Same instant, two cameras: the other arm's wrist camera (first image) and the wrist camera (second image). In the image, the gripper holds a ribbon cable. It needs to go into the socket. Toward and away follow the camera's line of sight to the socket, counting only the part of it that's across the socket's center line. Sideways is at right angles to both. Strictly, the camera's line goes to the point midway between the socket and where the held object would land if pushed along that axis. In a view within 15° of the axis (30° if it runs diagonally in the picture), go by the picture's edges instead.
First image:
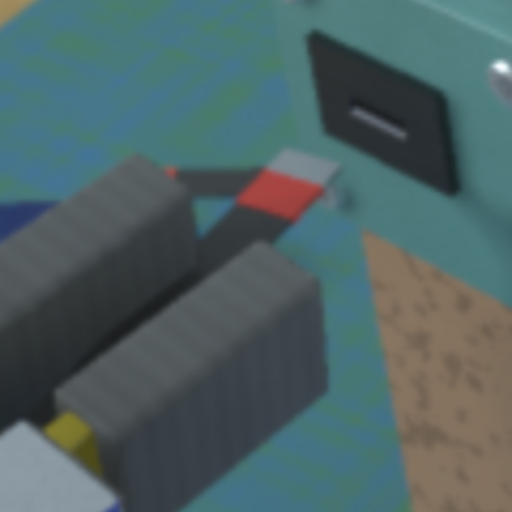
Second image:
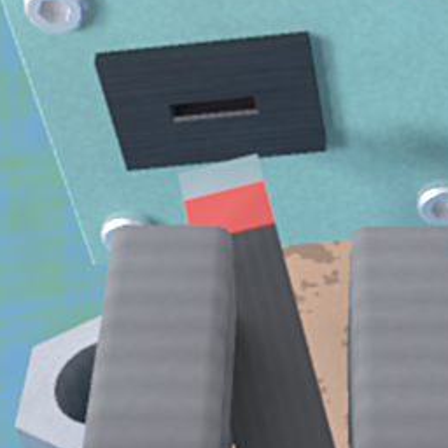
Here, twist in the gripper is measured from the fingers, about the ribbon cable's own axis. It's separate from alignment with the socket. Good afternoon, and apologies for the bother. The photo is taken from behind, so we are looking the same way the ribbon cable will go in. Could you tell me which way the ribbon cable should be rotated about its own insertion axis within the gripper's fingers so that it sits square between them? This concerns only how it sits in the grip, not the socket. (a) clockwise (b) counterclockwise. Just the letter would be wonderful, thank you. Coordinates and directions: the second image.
a
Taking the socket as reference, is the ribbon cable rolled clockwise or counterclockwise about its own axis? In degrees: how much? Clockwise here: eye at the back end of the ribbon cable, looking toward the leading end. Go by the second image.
counterclockwise, 1°
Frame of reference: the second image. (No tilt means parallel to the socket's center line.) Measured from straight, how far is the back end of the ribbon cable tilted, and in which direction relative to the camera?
2°, toward the camera
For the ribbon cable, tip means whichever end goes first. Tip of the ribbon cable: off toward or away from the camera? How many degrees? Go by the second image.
Away, 2°
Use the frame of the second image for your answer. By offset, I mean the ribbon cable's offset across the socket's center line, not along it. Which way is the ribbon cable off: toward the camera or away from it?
Toward the camera, 1.9 mm.
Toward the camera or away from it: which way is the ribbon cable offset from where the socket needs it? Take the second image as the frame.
Toward
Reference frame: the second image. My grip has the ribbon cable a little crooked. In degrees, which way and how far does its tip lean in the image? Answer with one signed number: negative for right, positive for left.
11°
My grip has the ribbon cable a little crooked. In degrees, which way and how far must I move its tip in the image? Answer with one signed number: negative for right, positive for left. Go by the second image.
-11°
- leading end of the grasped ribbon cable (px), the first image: (314, 159)
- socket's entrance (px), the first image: (377, 116)
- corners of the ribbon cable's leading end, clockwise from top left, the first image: (286, 148), (342, 164), (343, 171), (287, 155)
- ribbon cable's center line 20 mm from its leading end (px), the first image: (210, 268)
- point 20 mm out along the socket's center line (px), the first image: (254, 208)
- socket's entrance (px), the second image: (214, 108)
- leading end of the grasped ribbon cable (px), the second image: (218, 167)
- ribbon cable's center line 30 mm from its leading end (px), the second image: (272, 396)
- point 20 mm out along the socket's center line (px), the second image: (204, 244)
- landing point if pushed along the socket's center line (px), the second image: (223, 95)
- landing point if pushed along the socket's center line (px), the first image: (382, 109)
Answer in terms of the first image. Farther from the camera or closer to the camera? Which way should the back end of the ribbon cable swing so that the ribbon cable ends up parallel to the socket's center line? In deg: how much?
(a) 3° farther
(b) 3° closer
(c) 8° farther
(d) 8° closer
c
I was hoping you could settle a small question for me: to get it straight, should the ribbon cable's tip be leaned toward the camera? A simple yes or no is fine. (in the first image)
Yes
